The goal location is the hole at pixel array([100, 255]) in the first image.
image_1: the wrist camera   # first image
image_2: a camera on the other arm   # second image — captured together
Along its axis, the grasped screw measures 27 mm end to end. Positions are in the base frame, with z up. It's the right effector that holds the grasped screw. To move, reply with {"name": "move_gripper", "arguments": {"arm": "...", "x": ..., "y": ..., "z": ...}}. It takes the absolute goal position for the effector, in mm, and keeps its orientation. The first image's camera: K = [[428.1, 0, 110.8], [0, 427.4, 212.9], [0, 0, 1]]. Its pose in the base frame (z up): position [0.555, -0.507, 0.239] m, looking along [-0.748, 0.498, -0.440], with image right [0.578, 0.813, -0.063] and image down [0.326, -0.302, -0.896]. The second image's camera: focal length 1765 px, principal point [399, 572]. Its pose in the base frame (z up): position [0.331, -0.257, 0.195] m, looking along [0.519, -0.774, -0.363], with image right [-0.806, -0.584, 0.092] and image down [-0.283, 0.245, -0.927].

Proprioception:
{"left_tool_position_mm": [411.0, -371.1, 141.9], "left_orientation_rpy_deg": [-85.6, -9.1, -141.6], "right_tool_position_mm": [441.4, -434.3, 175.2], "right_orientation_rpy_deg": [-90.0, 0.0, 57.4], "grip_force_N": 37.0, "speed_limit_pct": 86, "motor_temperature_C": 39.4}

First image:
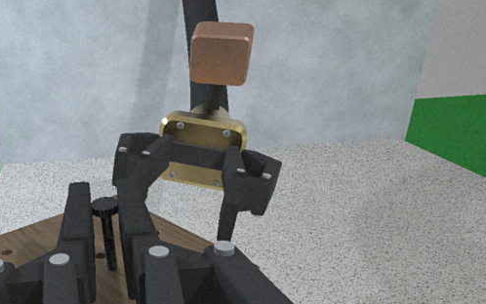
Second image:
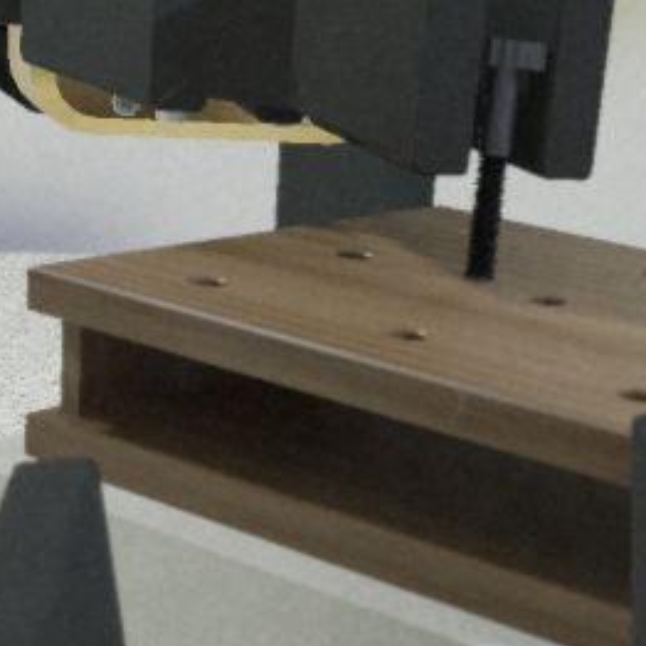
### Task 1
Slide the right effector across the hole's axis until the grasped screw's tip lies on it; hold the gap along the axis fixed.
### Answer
{"name": "move_gripper", "arguments": {"arm": "right", "x": 430.8, "y": -432.3, "z": 175.2}}
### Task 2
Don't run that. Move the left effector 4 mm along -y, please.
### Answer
{"name": "move_gripper", "arguments": {"arm": "left", "x": 411.0, "y": -375.1, "z": 141.9}}
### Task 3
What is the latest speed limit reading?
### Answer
86%
